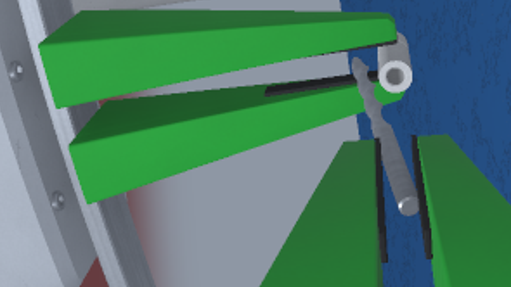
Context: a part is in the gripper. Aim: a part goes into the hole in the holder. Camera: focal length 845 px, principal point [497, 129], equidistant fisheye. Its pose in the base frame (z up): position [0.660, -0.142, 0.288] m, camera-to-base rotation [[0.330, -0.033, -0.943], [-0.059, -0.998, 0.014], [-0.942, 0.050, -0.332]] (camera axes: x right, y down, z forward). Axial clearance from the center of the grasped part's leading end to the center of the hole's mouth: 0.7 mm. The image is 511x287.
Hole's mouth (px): [395, 76]
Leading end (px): [358, 63]
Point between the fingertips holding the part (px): [396, 148]
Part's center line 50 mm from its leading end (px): [400, 179]
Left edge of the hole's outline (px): [386, 77]
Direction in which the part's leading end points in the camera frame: [-0.28, -0.46, 0.84]
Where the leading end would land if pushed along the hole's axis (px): [358, 62]

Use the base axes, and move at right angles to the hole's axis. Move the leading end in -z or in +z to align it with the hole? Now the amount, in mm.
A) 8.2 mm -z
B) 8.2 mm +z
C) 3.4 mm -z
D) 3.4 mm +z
A

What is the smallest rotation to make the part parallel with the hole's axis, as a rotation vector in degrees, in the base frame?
[-4, -7, 5]

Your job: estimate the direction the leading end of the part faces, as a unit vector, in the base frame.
[-0.87, 0.49, -0.04]

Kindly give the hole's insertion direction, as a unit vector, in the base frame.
[-0.89, 0.41, -0.18]

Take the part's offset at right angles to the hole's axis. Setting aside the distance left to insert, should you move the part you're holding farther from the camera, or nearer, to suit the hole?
Farther

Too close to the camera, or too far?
Too close.

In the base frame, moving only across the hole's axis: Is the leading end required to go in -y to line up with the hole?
Yes

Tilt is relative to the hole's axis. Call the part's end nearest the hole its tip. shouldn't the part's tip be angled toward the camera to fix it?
no

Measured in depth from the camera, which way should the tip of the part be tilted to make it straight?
Away from the camera

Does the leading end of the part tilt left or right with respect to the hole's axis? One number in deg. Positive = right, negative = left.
-8

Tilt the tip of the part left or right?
Right
